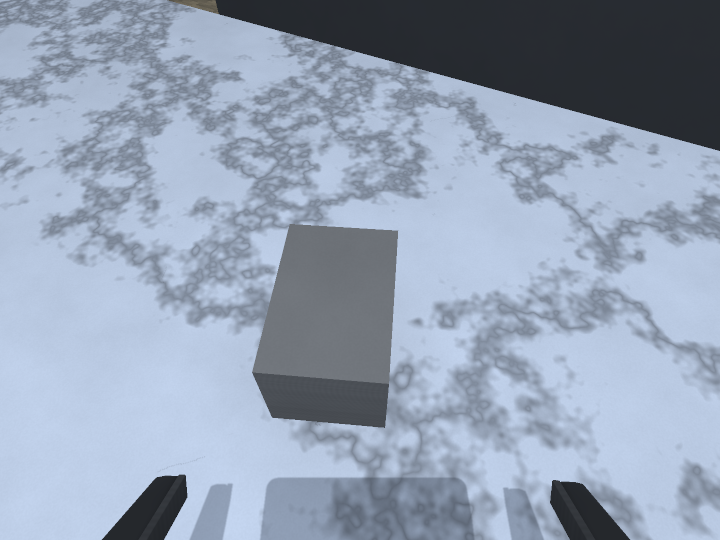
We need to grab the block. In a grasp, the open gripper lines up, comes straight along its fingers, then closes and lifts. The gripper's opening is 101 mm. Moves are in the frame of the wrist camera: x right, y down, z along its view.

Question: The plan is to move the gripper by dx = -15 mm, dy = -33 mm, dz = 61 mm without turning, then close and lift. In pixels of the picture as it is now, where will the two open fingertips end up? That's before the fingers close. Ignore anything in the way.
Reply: (204, 335) and (451, 337)

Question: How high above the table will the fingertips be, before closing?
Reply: 26 mm

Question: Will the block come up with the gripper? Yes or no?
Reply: Yes

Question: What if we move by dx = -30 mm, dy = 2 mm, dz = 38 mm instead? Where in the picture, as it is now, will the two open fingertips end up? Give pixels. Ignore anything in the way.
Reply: (144, 443) and (424, 447)

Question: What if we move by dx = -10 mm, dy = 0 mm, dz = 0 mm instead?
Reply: (152, 485) and (514, 490)
